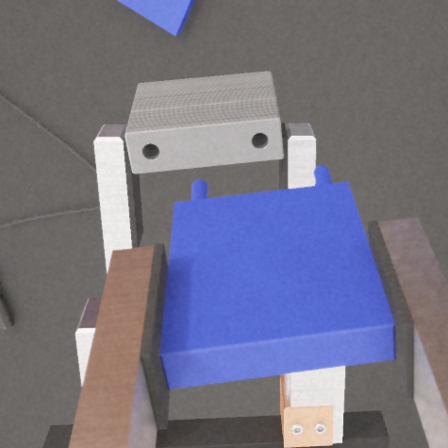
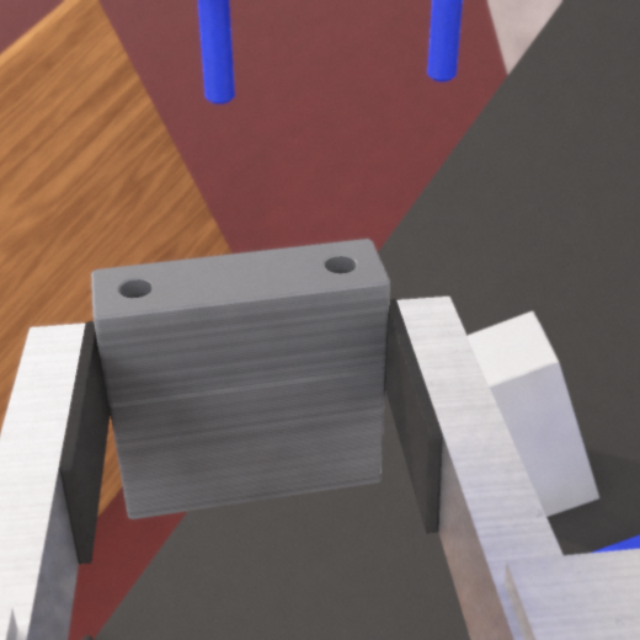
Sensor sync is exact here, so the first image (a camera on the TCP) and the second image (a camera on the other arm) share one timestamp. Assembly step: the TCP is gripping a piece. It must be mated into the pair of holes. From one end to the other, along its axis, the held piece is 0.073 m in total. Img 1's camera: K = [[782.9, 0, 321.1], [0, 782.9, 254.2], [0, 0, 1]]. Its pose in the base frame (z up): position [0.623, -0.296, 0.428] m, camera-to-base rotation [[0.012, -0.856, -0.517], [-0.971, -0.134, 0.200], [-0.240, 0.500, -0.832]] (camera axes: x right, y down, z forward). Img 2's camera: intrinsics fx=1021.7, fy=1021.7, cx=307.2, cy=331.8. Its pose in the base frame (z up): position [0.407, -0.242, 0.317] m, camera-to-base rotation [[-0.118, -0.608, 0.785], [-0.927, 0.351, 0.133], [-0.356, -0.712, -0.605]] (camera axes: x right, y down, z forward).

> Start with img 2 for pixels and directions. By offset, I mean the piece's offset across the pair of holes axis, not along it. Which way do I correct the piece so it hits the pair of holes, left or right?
left
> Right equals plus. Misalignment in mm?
14.1 mm
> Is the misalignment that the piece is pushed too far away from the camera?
Yes
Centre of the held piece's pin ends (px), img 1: (260, 178)
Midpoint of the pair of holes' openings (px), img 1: (205, 146)
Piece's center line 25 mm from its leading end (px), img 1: (266, 225)
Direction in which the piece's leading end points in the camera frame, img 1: [-0.11, -0.52, 0.85]
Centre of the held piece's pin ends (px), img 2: (333, 88)
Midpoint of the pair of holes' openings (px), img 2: (239, 275)
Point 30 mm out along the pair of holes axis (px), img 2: (227, 88)
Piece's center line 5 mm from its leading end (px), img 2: (333, 53)
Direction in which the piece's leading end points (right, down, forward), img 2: [0.01, 0.79, 0.61]
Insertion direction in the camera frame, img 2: [0.01, 0.79, 0.61]
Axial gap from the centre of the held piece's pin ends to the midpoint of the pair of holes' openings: 27.9 mm
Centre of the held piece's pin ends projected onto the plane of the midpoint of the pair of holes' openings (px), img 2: (332, 258)
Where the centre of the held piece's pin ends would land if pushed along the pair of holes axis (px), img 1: (256, 136)
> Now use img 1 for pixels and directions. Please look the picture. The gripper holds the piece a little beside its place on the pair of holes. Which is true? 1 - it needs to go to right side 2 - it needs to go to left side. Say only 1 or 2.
2
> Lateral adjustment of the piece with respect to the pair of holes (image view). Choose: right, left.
Left
